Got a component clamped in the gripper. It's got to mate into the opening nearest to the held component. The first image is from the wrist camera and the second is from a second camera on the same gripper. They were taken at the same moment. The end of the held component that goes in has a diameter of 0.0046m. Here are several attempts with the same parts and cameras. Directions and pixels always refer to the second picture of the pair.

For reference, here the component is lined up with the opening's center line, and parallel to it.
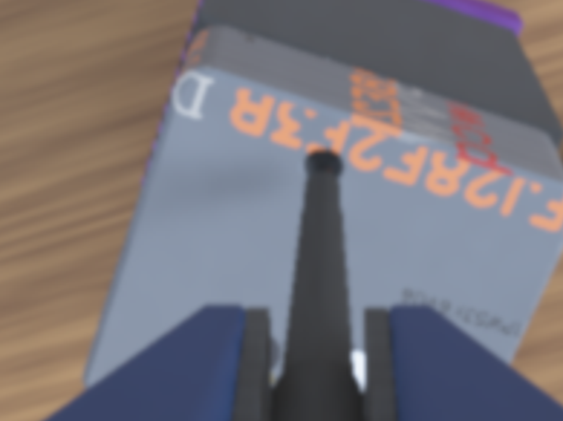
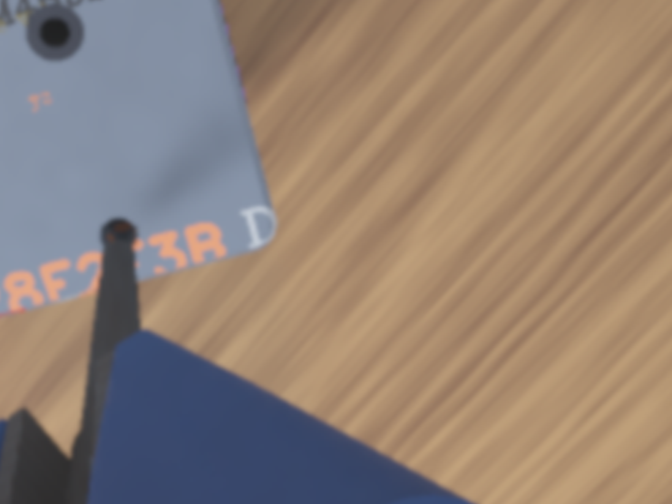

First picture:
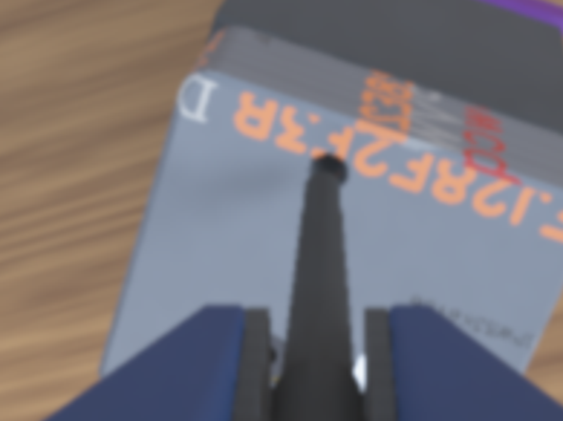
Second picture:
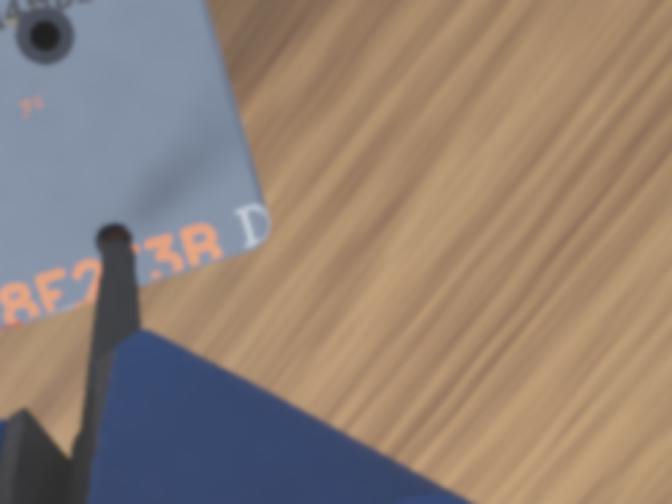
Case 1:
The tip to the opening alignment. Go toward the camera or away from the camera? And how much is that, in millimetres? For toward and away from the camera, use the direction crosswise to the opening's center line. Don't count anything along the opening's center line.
0 mm
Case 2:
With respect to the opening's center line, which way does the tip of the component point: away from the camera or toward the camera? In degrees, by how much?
4° toward

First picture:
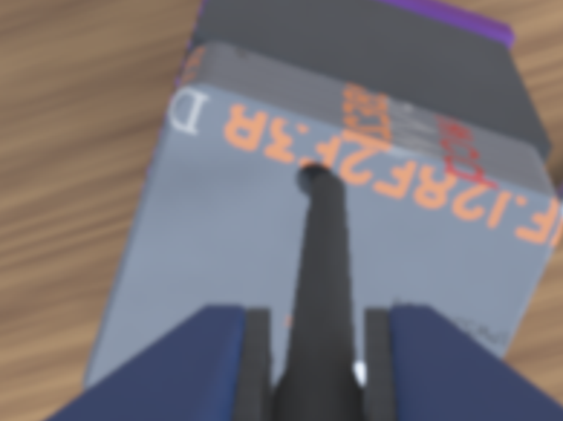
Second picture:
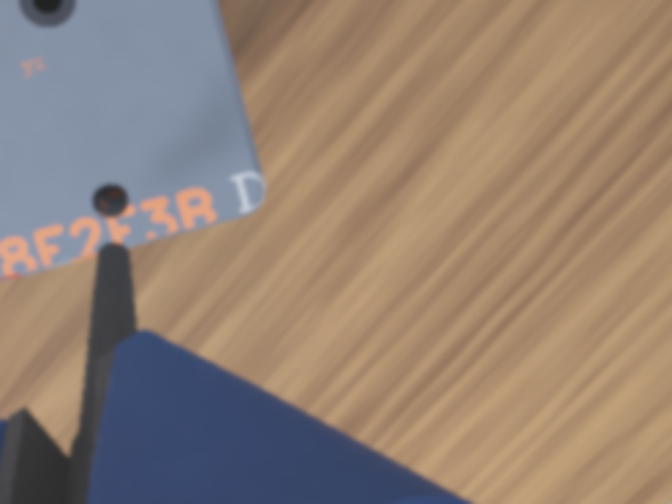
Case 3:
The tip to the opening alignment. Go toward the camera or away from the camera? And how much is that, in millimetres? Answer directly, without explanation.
4 mm toward
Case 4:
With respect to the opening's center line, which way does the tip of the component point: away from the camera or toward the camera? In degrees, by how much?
0°

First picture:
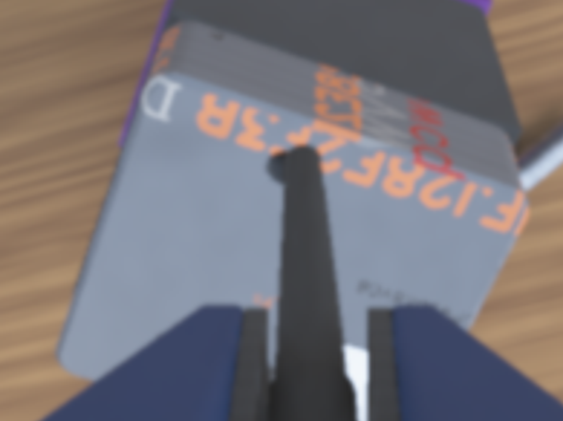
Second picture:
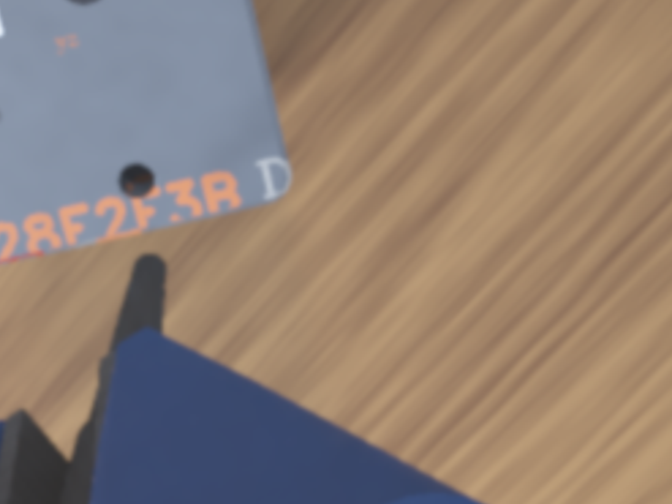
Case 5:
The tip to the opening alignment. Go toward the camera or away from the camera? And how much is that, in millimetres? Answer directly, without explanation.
8 mm toward
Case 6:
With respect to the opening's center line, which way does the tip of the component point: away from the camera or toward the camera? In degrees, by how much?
2° toward
